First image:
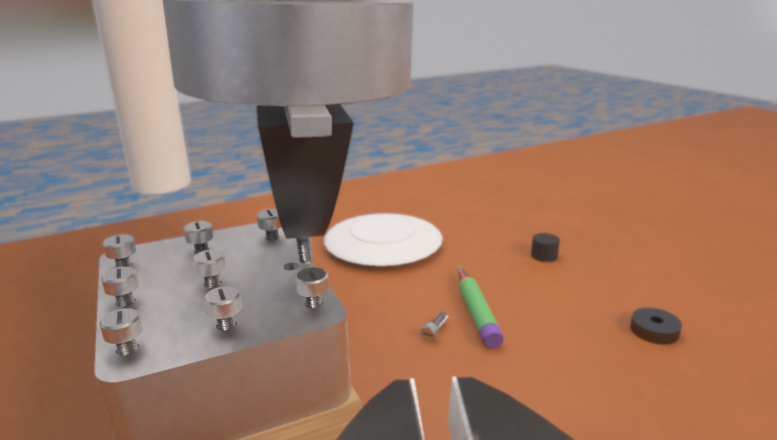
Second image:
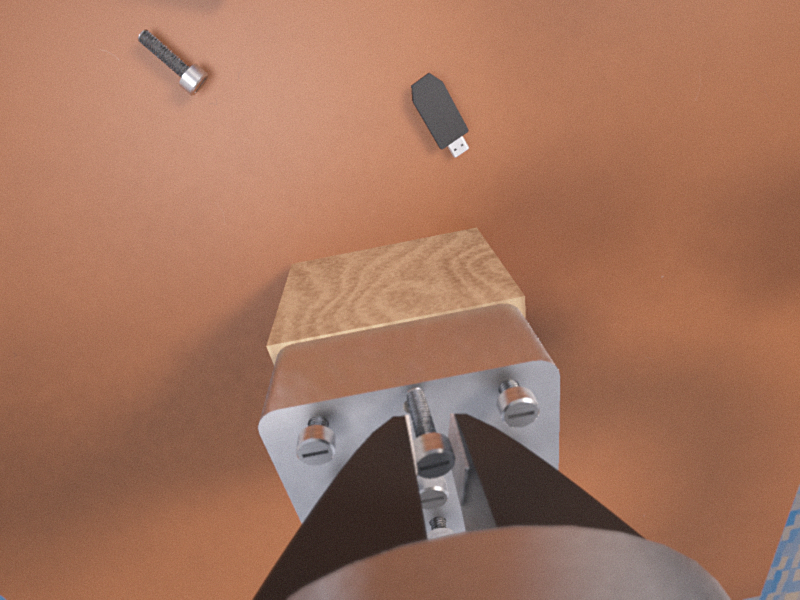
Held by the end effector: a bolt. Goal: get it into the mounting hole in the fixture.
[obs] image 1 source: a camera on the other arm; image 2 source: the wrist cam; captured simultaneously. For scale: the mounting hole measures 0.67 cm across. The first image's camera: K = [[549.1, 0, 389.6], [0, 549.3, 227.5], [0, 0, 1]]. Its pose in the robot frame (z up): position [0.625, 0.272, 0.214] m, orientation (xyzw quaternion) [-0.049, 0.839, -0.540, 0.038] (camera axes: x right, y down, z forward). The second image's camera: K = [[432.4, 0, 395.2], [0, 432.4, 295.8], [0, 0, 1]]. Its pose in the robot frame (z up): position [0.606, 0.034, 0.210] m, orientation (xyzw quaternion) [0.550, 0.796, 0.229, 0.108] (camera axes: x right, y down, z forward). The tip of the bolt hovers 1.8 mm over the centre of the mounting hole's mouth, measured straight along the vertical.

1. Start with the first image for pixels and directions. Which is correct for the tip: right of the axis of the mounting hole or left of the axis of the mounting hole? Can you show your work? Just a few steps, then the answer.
Tip at x=305, y=260, mounting hole at x=290, y=266
Gap along the axis ≈ 1.8 mm
Pushed straight in, it lands at x=306, y=264
Its miss has a component of 15.7 px right
Scale that way ≈ 2.51 px/mm
Offset = 15.7 / 2.51 = 6.3 mm
So: Right
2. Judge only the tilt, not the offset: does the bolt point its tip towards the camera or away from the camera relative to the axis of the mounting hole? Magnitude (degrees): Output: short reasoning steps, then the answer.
Tip at x=305, y=260
10 mm back along its center line: x=303, y=239
If it were straight, that would be at x=304, y=238
The difference has a component of 0.9 px towards the camera
At about 1.07 px/mm, that's 0.9 / 1.07 = 0.8 mm
Its back end leans asin(0.8 / 10) = 5° that way, so its tip points away from the camera
So: 5° away
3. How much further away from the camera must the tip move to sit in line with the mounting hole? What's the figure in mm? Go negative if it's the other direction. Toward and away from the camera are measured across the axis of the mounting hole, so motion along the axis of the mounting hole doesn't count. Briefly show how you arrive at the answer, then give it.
The first image: tip at x=305, y=260, mounting hole at x=290, y=266
The second image: tip at x=415, y=394, mounting hole at x=413, y=406
Let g be the gap along the axis, d the offset away from the first image's camera, and s the offset to the right in the first image
s ≈ 6.3 mm
In the first image it looks 1.7 mm out along the axis: 0.88 g + 0.47 d - 0.01 s = 1.7
In the second image it looks 1.1 mm across the axis (right is positive): -0.98 d + 0.2 s = 1.1
Solving: g = 1.9 mm, d = 0.2 mm
So: -0.2
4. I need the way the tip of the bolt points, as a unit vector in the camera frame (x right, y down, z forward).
[0.03, 0.87, 0.49]
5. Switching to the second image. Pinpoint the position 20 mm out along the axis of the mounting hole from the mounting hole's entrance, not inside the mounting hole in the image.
x=421, y=457
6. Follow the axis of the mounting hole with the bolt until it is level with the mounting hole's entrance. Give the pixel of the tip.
x=414, y=390
